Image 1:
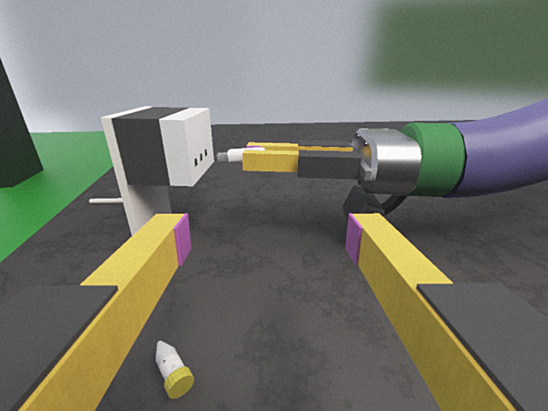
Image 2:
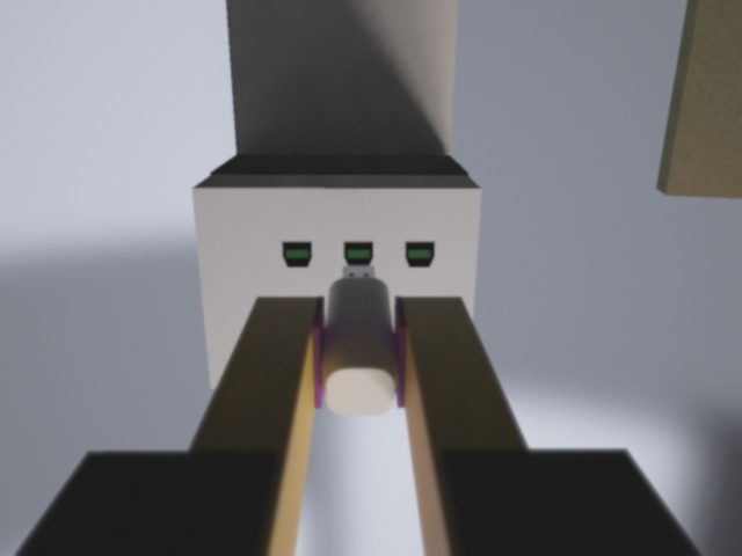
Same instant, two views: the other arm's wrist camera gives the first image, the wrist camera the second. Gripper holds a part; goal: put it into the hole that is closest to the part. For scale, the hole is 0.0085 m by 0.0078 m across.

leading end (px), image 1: (218, 157)
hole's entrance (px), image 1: (201, 157)
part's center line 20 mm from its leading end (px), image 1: (236, 155)
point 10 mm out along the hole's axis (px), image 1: (210, 157)
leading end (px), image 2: (358, 278)
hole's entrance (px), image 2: (358, 254)
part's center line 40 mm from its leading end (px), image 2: (359, 364)
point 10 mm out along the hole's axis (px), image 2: (358, 265)
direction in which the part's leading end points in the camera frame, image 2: [-0.02, -0.42, 0.90]
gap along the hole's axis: 18.6 mm
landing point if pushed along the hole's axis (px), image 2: (358, 256)
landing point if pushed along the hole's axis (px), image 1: (201, 156)
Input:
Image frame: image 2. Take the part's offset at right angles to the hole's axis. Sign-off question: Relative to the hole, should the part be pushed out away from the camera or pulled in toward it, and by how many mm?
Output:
In toward the camera, 0.7 mm
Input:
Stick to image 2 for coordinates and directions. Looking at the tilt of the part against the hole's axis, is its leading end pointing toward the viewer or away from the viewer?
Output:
toward
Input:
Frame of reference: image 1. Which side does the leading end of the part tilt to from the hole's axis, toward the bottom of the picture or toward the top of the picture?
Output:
down
